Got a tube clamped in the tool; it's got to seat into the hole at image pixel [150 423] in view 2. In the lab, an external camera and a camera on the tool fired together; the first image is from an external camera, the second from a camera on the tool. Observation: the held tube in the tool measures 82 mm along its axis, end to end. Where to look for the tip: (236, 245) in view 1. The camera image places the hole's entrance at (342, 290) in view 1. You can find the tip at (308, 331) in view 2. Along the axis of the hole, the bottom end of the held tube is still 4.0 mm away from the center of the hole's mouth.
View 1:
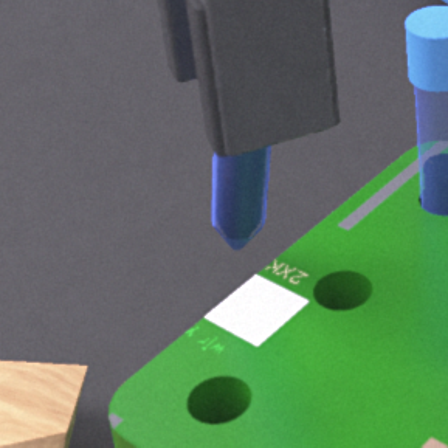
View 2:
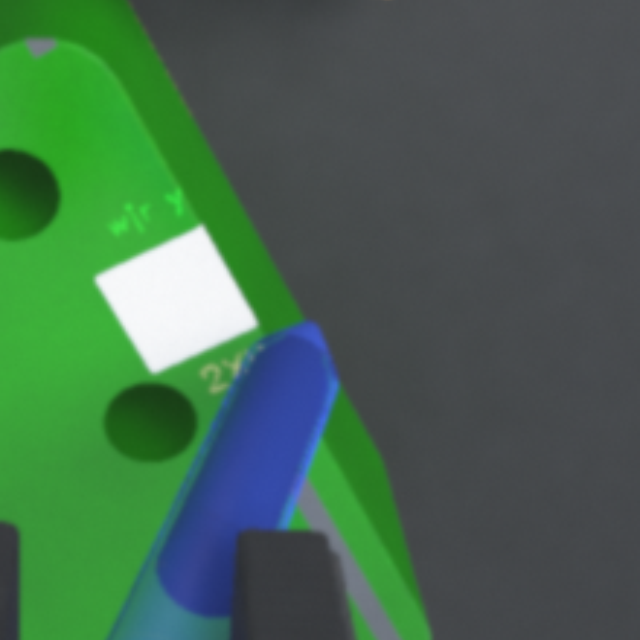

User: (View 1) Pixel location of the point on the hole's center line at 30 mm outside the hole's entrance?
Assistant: (331, 171)

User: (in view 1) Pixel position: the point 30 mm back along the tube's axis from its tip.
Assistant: (242, 157)

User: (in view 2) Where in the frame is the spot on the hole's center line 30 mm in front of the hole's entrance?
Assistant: (151, 579)

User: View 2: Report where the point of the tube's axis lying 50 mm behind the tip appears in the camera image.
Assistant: (188, 612)

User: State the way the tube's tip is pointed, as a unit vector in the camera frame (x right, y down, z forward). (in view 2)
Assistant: [0.33, -0.37, 0.87]

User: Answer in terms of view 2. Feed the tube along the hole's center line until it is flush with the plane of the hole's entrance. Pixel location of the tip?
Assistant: (305, 315)

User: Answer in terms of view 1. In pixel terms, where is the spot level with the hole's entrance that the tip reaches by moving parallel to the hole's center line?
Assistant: (238, 259)

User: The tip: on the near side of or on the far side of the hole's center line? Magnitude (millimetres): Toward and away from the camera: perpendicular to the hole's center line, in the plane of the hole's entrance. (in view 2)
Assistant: near side, 13.6 mm

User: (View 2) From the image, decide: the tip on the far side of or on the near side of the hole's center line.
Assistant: near side

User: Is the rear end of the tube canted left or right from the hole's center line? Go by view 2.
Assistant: left

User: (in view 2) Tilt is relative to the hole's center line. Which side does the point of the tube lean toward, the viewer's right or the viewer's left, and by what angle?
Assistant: The viewer's right, 18.9°
